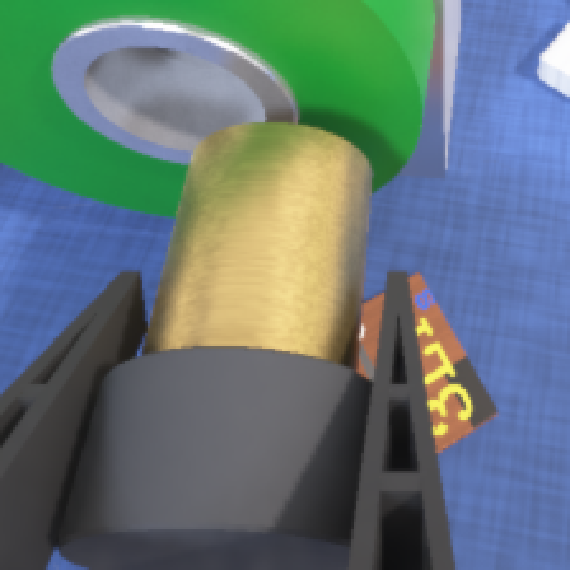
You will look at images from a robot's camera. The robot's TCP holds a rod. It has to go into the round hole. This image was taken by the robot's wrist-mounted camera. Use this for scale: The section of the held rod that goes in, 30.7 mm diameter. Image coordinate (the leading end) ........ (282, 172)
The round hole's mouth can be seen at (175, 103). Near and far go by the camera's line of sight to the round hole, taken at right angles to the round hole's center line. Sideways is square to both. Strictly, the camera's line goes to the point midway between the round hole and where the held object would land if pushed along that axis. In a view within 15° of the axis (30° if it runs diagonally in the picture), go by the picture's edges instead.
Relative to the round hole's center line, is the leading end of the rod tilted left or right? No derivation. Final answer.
left
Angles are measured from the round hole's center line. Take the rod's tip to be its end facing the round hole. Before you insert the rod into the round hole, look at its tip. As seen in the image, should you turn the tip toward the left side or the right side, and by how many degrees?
The right side, 5 degrees
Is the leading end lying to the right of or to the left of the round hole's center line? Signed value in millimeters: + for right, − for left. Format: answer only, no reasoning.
20.8
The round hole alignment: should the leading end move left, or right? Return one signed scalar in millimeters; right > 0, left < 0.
-20.8
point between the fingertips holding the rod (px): (266, 300)
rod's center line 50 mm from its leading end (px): (226, 521)
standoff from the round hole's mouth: 7.7 mm
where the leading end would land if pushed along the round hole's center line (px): (292, 133)
